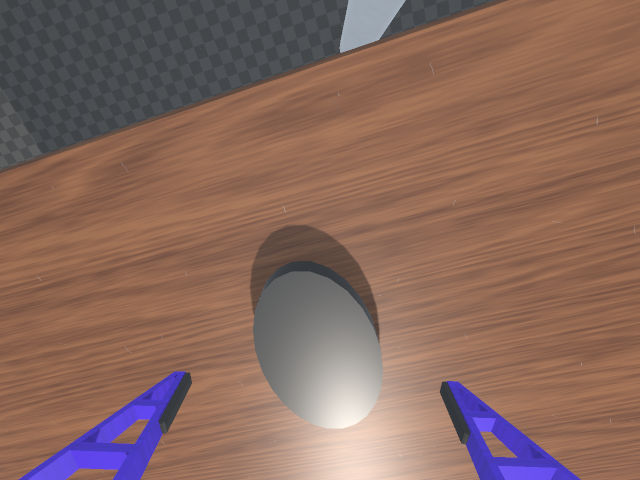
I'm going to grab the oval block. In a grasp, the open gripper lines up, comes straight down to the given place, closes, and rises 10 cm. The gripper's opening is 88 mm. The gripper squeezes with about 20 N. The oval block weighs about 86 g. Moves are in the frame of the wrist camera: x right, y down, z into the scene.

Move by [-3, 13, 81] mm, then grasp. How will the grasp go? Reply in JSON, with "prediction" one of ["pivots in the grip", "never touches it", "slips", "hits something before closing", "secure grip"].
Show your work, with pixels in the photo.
Open fingertips: [243, 337] and [382, 342]
Their height above the table: 5 mm
Way in: clear.
The fingers overlap it by 8 mm from their tips.
Width at the pads: 77 mm
Once gripped, the pads press on it about 5° from head-on.
Weight: about 86 g
Center of mass: [320, 352], 10 mm horizontally from the middle of where it's gripped
The pads can hold that.
Answer: {"prediction": "secure grip"}

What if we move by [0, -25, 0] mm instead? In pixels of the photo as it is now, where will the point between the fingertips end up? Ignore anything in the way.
[315, 311]

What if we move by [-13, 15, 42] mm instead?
[290, 370]

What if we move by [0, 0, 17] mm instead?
[316, 361]

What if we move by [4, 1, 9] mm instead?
[326, 371]

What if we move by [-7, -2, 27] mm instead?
[300, 347]

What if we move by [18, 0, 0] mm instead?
[367, 381]

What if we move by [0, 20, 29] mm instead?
[316, 394]
